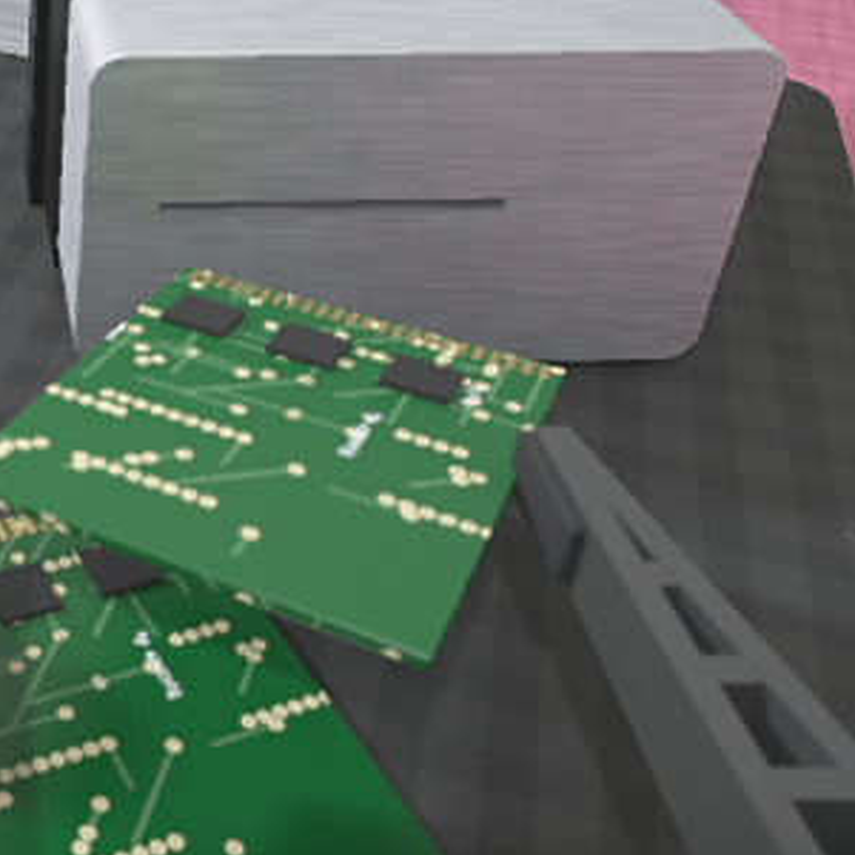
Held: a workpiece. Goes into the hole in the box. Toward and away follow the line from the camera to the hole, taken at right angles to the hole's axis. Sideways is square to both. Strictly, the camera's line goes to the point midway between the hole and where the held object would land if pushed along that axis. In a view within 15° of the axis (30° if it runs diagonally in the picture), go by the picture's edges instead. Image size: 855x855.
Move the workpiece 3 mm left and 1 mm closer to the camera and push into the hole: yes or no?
No. That move goes the wrong way. Swing the workpiece's tail end 24.1 deg right and 24.7 deg farther from the camera, pivoting on its leading end. Shift the workpiece 3 mm right and 1 mm closer to the camera. Then slide it straight in.
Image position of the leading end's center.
[363, 319]
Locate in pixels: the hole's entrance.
[332, 207]
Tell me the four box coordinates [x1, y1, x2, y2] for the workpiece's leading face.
[190, 267, 560, 379]
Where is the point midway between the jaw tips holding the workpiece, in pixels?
[235, 453]
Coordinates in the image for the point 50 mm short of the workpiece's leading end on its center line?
[221, 499]
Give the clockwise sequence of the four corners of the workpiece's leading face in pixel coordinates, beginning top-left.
[191, 267], [560, 368], [557, 379], [190, 277]
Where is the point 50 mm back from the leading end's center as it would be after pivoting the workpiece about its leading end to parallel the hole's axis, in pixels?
[494, 606]
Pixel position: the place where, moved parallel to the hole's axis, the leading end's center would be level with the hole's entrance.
[318, 220]
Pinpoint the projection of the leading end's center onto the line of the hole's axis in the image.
[379, 305]
